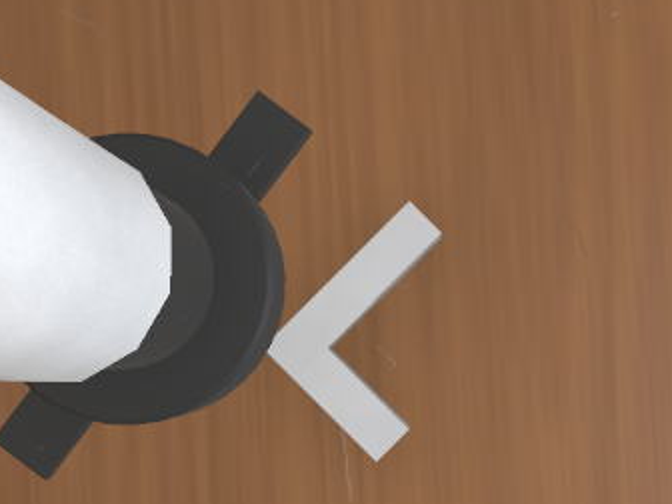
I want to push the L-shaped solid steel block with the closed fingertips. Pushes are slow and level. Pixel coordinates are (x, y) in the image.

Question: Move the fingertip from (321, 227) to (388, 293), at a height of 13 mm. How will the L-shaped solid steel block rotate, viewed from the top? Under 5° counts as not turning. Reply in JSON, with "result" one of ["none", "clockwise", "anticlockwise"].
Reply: {"result": "clockwise"}
